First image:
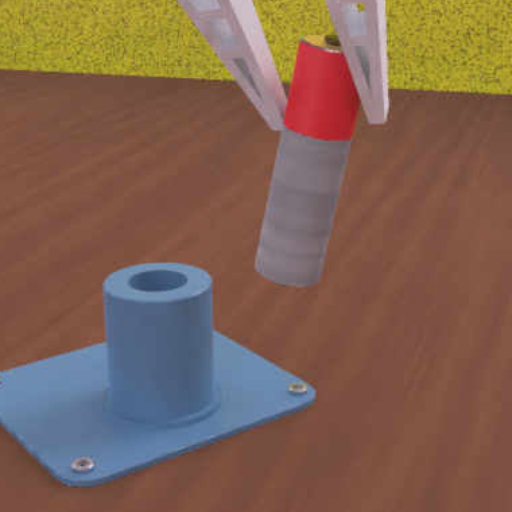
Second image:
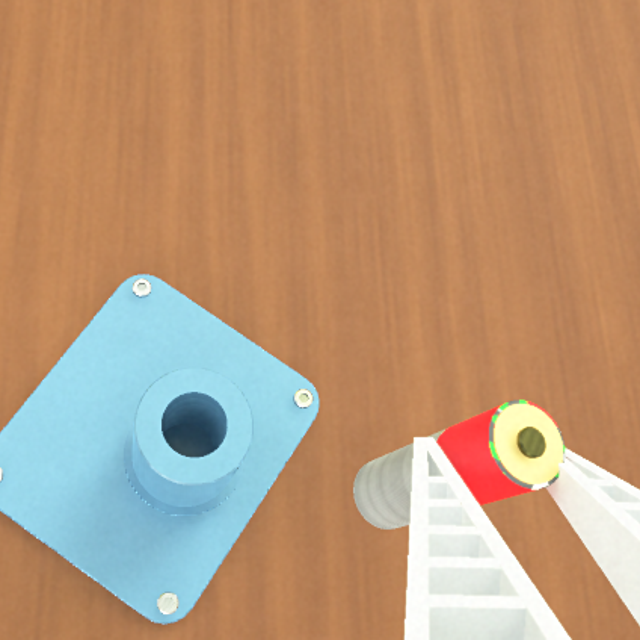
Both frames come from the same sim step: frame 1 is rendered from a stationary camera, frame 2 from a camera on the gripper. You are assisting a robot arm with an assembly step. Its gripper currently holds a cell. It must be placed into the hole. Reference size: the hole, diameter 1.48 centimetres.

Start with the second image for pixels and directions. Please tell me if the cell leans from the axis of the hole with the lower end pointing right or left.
Left

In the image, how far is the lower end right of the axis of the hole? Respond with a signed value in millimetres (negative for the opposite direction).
38.7

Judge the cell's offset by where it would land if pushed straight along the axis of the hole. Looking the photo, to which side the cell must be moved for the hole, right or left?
Left

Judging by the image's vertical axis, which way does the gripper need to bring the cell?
Up

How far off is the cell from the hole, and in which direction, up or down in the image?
16.4 mm down

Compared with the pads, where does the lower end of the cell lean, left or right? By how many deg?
19° left
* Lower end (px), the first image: [287, 272]
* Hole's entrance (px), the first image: [157, 280]
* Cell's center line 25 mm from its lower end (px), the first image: [310, 163]
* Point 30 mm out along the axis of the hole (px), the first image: [152, 161]
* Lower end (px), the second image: [383, 494]
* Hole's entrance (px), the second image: [194, 424]
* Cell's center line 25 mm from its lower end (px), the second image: [446, 472]
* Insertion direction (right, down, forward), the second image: [-0.13, 0.38, 0.91]
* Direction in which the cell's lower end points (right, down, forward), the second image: [-0.33, 0.37, 0.87]
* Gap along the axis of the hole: 12.5 mm
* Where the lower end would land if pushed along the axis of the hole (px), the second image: [368, 503]
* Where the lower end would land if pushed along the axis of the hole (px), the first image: [287, 326]

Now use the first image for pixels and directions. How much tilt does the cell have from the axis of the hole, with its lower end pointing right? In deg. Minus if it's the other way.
-11

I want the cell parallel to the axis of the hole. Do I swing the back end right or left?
Left
